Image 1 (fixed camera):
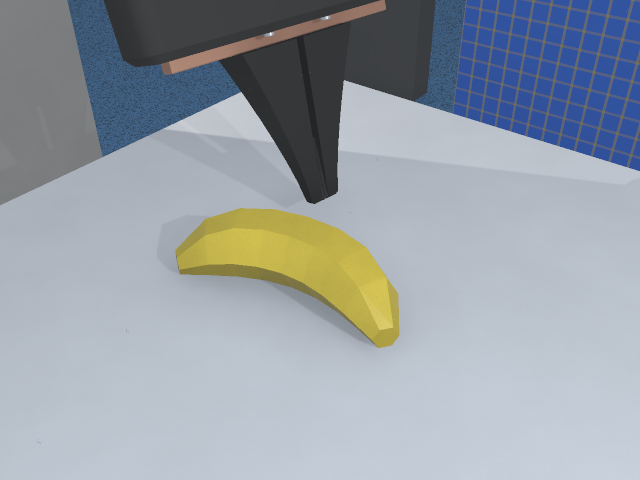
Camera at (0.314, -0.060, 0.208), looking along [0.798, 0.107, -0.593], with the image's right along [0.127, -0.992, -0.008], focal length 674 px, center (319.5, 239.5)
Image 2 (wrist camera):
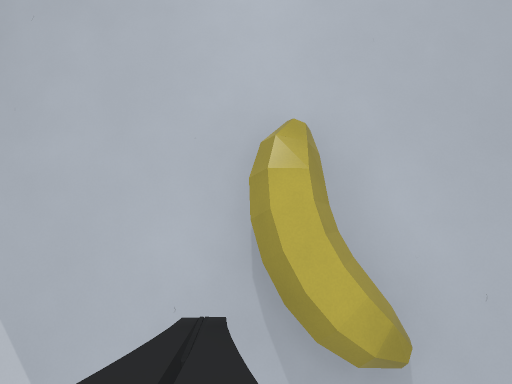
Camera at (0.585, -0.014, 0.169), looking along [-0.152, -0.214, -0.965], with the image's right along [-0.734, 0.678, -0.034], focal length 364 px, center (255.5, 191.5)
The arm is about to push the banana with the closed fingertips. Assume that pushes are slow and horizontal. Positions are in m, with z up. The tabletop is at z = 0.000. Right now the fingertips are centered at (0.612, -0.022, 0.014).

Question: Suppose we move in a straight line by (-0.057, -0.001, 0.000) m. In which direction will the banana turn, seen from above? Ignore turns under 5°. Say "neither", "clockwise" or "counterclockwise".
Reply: clockwise

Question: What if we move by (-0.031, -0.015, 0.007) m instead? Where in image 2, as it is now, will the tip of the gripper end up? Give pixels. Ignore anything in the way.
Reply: (235, 240)

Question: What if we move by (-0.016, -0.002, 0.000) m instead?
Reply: (231, 289)

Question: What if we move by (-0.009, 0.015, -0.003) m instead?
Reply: (246, 334)

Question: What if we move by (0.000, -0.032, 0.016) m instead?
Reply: (143, 260)

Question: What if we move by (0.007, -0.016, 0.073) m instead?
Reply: (75, 315)
